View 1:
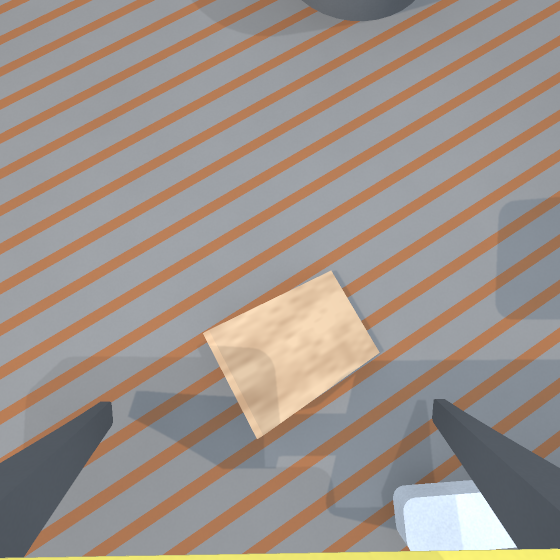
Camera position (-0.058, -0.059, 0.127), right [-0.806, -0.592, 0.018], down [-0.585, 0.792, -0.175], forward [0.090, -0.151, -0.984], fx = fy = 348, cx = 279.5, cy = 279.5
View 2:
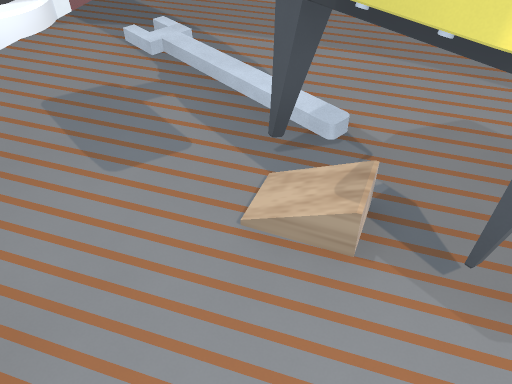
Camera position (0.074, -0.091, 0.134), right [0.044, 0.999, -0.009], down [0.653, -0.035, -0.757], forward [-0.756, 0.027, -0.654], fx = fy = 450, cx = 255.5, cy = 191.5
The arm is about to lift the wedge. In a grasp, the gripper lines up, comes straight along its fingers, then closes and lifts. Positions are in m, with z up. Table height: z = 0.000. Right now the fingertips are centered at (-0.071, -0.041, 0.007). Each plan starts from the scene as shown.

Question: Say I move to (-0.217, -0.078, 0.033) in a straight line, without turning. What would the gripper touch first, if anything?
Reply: Nothing

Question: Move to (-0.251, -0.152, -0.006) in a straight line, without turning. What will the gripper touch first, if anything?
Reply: The wedge

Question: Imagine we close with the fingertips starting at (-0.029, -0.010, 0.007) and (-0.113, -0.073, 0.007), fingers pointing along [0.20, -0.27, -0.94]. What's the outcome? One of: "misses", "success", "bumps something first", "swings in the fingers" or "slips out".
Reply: slips out
